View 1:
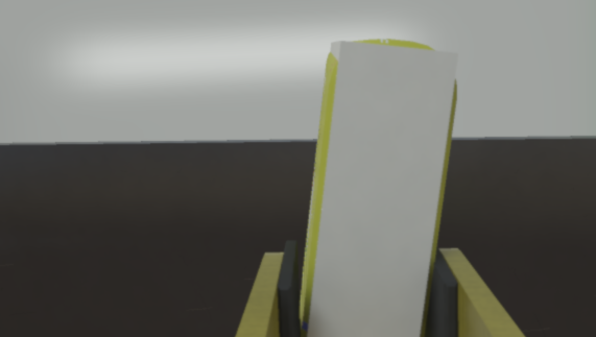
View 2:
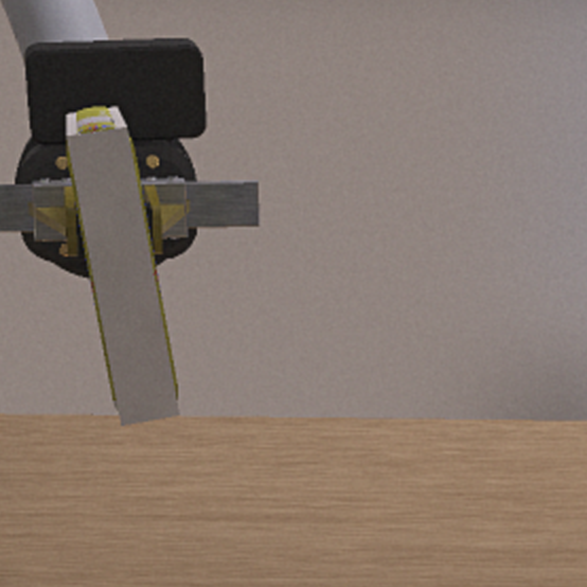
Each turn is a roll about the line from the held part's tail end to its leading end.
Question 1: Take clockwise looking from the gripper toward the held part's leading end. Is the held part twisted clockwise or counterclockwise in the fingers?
Clockwise
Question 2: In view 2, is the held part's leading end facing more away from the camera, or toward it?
Toward
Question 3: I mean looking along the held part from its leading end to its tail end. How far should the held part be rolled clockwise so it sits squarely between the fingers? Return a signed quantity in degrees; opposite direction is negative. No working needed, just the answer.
8
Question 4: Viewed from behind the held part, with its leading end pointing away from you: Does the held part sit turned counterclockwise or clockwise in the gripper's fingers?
Clockwise
